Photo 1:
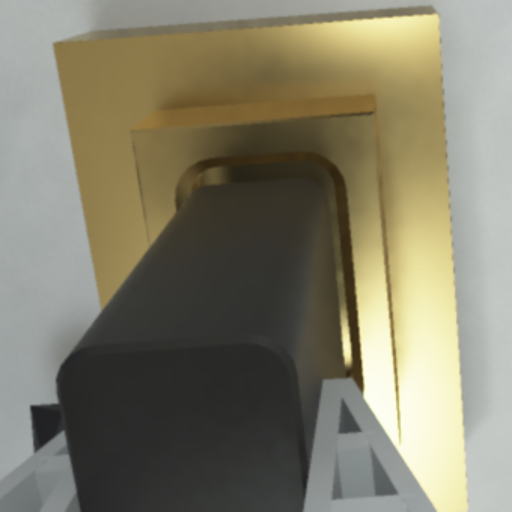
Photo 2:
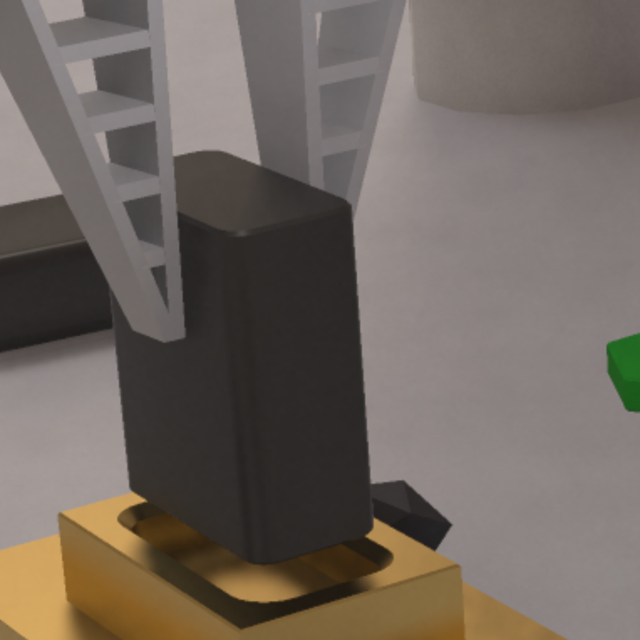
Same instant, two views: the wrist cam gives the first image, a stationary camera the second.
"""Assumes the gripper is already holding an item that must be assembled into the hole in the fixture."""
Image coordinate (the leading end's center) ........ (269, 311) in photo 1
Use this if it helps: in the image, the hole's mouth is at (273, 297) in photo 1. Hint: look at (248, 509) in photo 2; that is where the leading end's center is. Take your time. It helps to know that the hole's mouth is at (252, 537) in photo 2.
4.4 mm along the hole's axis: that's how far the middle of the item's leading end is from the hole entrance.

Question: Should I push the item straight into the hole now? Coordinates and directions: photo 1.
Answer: Yes. It's lined up and straight, so guide it straight in.
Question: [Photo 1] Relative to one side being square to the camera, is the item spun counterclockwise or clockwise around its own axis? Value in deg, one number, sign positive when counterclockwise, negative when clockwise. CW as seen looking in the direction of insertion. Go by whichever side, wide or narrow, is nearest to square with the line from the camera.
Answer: 21
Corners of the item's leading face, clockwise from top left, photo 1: (185, 189), (323, 179), (347, 423), (221, 433)
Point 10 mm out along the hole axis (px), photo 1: (264, 326)
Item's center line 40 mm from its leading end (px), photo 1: (221, 477)
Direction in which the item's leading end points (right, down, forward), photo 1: [-0.02, -0.25, 0.97]
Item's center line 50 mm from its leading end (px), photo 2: (221, 189)
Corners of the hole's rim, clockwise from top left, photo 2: (119, 514), (246, 478), (392, 561), (258, 601)
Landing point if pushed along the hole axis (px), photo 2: (251, 536)
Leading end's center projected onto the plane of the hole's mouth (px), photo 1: (273, 299)
